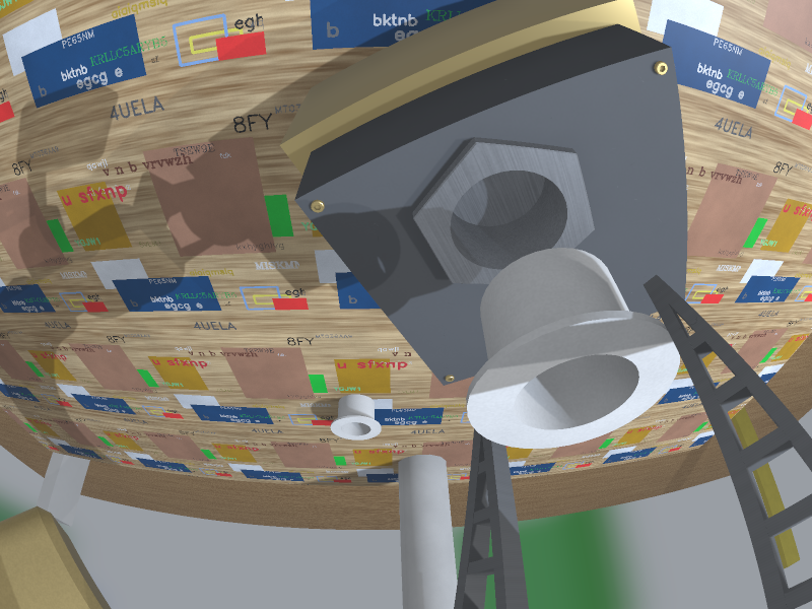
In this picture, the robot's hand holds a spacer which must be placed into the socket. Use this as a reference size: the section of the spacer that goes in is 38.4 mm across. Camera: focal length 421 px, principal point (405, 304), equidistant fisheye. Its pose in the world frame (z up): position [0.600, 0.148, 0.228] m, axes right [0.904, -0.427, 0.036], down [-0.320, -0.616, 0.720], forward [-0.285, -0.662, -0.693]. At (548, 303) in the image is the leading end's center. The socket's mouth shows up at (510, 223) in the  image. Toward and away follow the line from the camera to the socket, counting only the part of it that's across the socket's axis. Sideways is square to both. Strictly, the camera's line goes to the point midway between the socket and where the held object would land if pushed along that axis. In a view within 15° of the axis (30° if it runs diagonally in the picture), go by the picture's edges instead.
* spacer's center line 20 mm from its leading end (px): (567, 360)
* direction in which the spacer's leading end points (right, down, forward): [-0.01, -0.69, 0.72]
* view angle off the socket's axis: 38°
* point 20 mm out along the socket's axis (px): (525, 263)
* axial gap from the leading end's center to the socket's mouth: 34.4 mm
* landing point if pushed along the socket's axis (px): (519, 229)
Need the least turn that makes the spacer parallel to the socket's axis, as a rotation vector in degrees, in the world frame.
[3, 1, 0]
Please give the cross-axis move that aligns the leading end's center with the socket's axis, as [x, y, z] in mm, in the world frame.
[-2.3, 3.7, 0.0]
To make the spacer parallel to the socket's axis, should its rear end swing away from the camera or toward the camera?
away
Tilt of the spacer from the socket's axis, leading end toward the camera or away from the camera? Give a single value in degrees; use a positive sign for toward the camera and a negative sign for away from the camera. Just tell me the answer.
-3
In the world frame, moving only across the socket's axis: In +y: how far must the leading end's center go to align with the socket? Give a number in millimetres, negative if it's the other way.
3.7
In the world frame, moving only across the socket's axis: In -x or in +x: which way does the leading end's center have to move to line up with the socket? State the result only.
-x
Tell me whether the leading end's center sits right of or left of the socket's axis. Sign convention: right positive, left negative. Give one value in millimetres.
2.2
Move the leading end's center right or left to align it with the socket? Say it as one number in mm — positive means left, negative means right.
2.2
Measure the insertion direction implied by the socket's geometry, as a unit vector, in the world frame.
[0.00, 0.00, -1.00]
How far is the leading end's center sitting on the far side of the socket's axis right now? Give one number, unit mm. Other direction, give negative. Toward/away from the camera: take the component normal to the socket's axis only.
3.8
